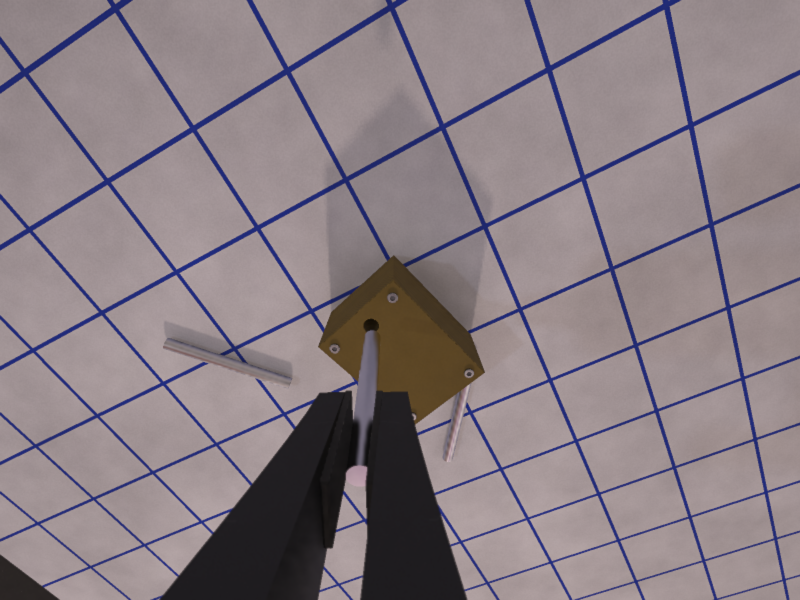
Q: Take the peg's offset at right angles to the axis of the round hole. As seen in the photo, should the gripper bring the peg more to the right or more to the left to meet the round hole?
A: It should bring it more to the left.
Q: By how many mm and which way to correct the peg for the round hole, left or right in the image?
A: 1.1 mm left
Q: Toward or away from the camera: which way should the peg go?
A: Away from the camera
